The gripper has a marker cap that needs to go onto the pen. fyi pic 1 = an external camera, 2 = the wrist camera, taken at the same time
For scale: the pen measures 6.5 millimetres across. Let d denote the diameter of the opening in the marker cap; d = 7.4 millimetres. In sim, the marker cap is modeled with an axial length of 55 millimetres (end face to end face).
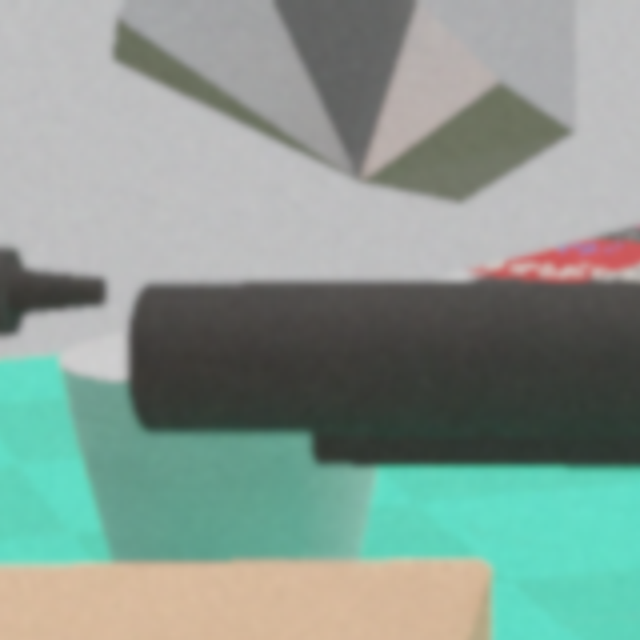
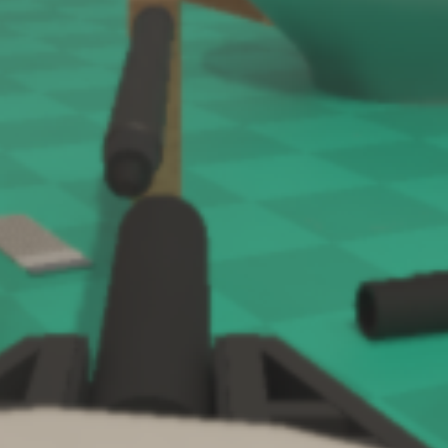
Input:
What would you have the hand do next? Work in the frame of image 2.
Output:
Move the marker cap 5 mm left and 5 mm to the near side. Then guide it straight on.
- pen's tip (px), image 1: (103, 291)
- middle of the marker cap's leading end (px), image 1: (145, 357)
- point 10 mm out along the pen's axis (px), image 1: (251, 291)
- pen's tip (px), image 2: (126, 188)
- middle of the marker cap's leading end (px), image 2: (162, 237)
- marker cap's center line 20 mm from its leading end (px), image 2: (158, 298)
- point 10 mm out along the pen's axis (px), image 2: (121, 214)
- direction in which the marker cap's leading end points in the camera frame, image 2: [0.00, -0.40, 0.91]
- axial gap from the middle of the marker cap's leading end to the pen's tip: 1 mm
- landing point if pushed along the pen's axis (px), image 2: (163, 233)
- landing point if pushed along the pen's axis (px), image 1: (124, 357)
